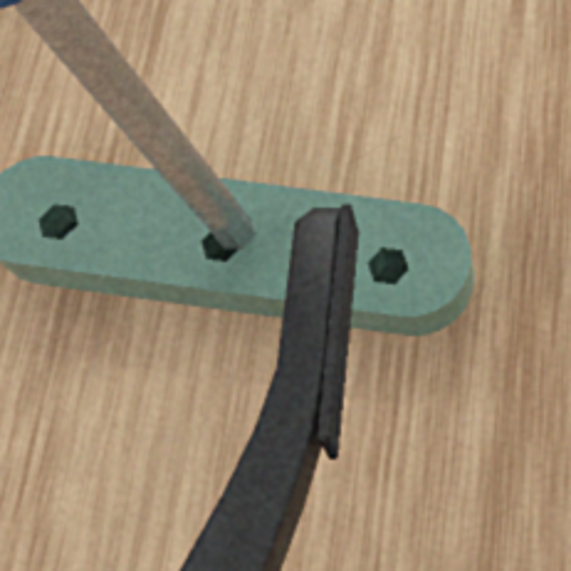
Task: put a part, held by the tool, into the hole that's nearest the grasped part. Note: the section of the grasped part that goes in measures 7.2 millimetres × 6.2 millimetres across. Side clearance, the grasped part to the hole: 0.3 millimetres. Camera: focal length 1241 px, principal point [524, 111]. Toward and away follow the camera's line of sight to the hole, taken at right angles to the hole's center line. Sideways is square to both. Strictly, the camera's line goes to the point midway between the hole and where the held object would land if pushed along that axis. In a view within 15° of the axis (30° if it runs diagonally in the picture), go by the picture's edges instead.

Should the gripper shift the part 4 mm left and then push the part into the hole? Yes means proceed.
No. Swing the part's back end 5° right and 5° towards the camera, pivoting on its tip. Then make that move, and slide it straight in.

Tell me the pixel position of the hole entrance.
[221, 243]

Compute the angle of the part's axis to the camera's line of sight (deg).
32

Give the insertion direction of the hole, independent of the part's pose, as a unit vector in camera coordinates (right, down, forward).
[0.02, 0.48, 0.88]

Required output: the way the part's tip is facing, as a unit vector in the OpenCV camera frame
[0.14, 0.49, 0.86]

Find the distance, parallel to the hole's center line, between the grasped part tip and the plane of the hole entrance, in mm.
1 mm

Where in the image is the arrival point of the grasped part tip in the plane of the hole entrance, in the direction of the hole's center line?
[239, 235]

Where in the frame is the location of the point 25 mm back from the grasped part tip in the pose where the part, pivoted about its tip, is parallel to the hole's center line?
[205, 175]
